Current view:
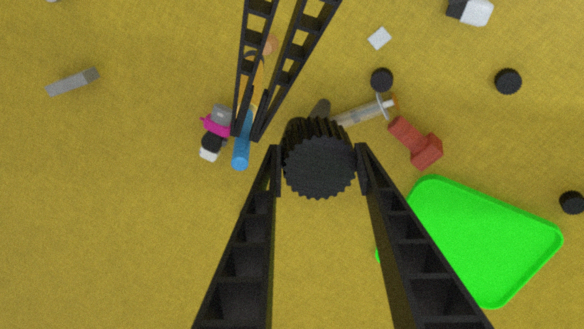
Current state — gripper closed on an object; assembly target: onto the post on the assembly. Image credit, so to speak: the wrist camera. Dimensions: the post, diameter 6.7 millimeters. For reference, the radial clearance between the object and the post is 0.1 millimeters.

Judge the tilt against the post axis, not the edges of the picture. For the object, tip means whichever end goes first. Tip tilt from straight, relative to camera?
6.4° away from the camera.

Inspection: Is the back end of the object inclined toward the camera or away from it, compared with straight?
The back end is inclined 6.4° toward the camera.

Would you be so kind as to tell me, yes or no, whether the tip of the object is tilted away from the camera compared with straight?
Yes

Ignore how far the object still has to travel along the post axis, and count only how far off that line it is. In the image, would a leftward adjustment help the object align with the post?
Yes

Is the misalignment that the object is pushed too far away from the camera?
No

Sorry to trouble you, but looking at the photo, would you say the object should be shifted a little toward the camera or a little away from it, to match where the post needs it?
away

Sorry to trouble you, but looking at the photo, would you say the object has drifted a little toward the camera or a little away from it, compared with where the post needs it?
toward

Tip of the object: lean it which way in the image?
Right
